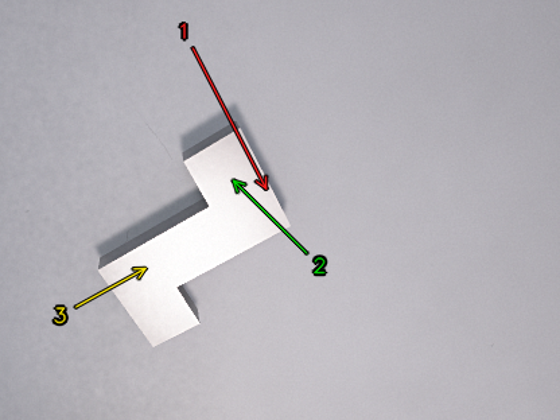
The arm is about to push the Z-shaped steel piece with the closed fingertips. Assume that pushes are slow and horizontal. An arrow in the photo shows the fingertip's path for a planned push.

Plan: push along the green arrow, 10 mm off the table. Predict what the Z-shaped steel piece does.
It slides, and turns counterclockwise by about 30° (seen from above).
